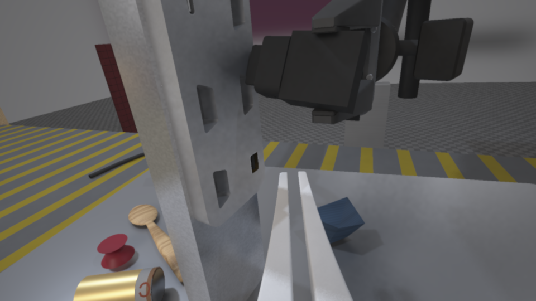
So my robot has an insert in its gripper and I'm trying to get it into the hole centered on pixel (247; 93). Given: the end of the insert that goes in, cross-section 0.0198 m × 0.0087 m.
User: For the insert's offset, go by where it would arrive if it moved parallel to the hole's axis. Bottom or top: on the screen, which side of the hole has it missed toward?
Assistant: top
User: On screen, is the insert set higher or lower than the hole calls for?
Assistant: higher
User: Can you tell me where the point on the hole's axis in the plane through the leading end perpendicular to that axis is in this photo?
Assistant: (248,93)
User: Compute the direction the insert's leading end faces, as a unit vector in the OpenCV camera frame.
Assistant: [-0.88, -0.21, 0.43]
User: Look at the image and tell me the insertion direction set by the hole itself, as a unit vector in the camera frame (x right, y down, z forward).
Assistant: [-0.86, -0.15, 0.48]
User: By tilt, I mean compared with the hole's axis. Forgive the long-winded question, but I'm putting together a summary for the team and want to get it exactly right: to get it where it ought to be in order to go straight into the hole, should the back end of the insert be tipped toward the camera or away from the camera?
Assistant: Toward
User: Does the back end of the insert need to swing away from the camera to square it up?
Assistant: No
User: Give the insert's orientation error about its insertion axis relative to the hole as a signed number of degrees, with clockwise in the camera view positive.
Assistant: 26°
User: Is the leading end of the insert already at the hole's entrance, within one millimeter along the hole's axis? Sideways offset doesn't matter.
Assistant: Yes
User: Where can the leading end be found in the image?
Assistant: (252,67)
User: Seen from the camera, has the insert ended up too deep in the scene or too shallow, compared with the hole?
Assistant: Too deep
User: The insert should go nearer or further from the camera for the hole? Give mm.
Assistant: Nearer, 4 mm.
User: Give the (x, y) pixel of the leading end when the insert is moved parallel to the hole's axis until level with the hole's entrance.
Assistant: (251,67)
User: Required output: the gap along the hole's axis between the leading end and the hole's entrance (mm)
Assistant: 1
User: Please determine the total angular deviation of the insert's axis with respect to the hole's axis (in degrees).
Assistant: 4
